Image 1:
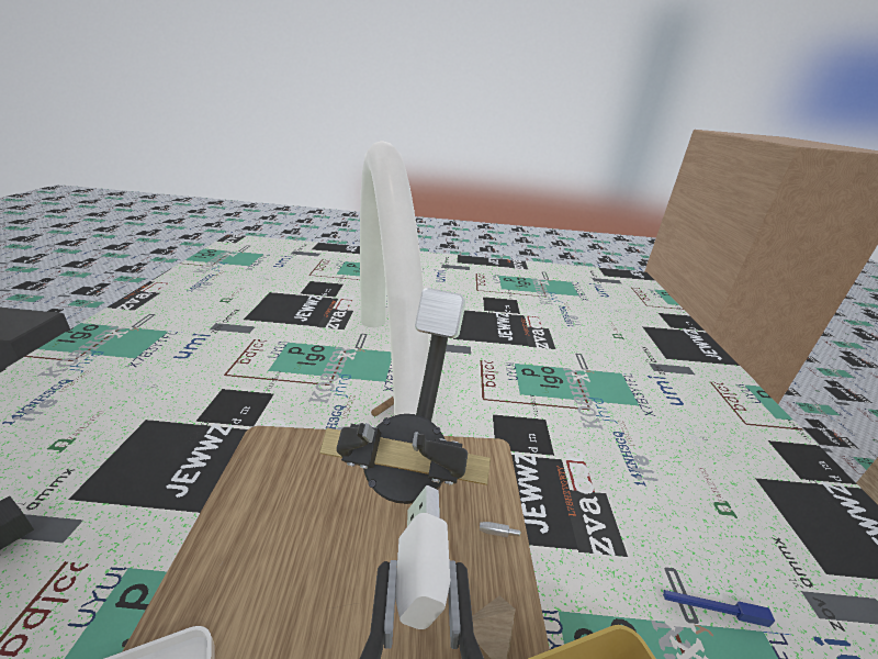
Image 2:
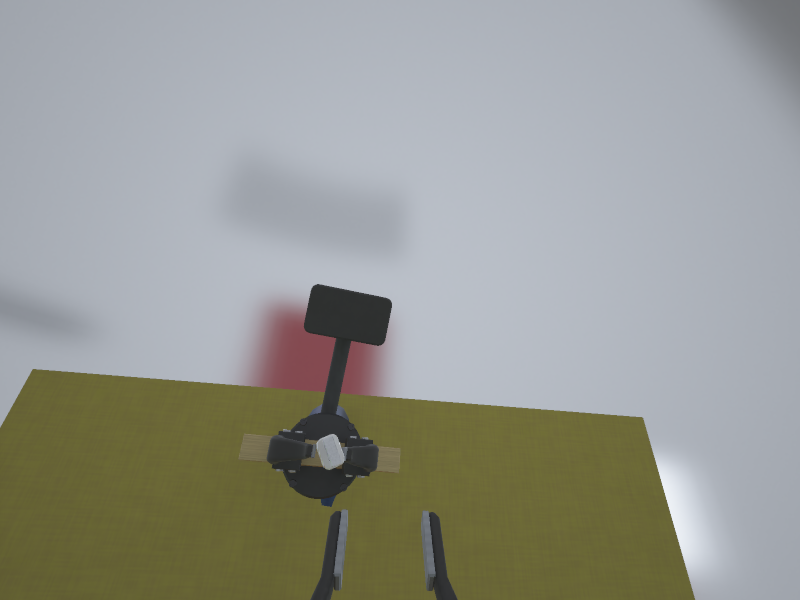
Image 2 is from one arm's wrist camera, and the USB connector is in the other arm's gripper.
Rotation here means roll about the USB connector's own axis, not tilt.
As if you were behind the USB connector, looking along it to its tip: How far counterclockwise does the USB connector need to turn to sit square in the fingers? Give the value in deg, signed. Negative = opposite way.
28

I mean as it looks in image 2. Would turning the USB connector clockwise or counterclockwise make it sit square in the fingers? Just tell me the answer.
Clockwise

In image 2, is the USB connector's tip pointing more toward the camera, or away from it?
Toward
